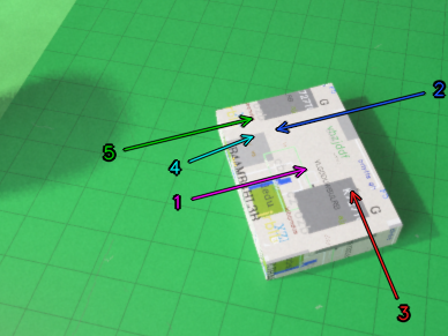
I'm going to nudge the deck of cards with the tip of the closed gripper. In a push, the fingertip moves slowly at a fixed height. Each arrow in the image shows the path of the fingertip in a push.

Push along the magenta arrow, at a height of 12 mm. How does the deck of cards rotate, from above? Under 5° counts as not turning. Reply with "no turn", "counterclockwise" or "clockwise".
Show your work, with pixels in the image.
The push goes from [192, 198] to [304, 169].
In the image, it goes mostly right.
The center of mass is at [301, 174]. Projected to the push's height, it's at [302, 170].
The push's line passes through the center of mass.
Pushing right, through the center of mass, slides it with almost no turn.
Answer: no turn
